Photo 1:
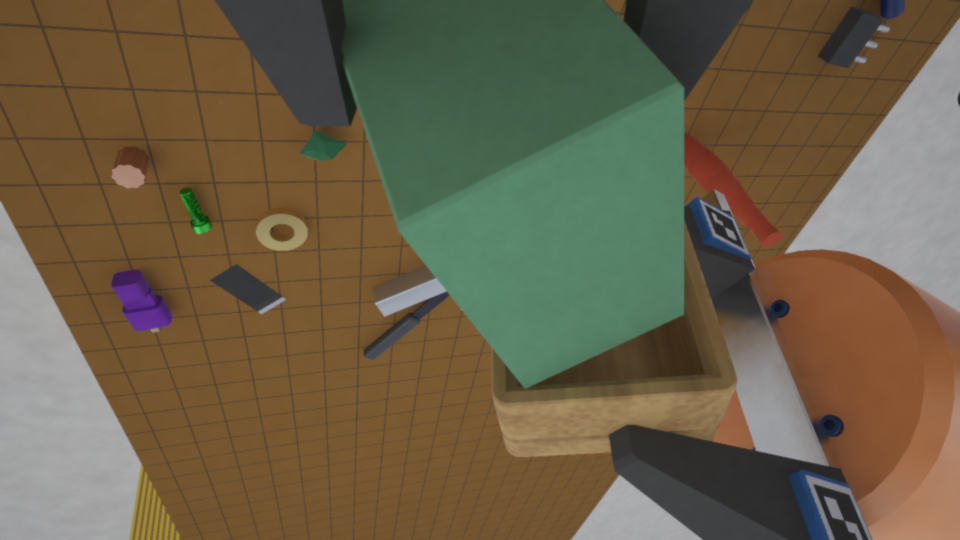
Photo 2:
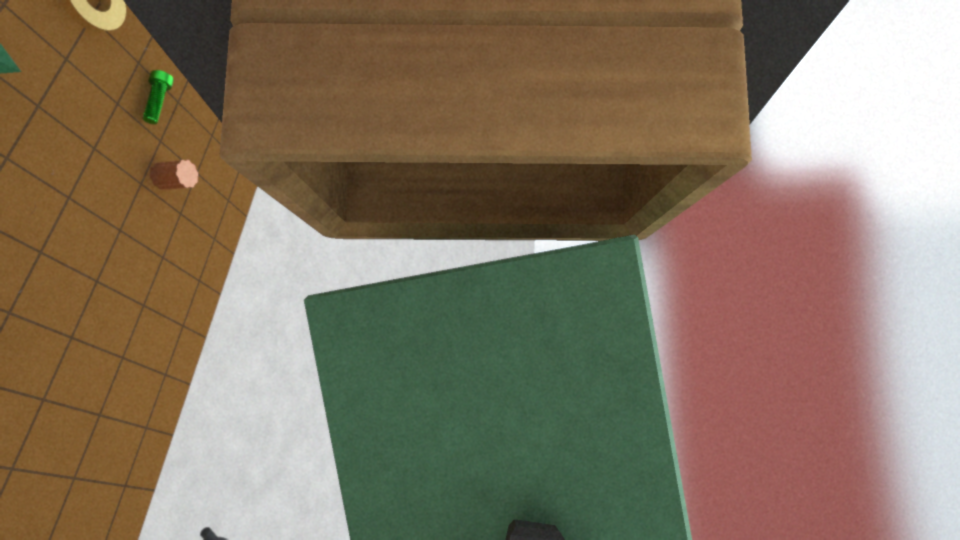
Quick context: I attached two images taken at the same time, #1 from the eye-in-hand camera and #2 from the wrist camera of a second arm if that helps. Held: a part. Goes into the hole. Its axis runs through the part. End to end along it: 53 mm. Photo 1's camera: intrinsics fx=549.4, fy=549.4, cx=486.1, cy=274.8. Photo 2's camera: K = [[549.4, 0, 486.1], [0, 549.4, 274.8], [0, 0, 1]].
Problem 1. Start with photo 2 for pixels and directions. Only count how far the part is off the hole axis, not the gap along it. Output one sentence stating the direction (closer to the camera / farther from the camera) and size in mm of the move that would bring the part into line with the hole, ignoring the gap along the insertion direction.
Move it 7.9 mm closer to the camera.

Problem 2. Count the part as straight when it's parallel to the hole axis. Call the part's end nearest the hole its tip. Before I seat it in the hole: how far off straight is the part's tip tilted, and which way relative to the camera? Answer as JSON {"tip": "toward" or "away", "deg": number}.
{"tip": "toward", "deg": 9.8}

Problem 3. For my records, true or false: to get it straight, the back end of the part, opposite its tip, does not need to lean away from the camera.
True

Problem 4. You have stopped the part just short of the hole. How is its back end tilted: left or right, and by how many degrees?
Right, 10.9°

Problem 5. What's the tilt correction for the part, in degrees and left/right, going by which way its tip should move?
10.9° right

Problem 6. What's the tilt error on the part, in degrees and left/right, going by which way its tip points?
10.9° left
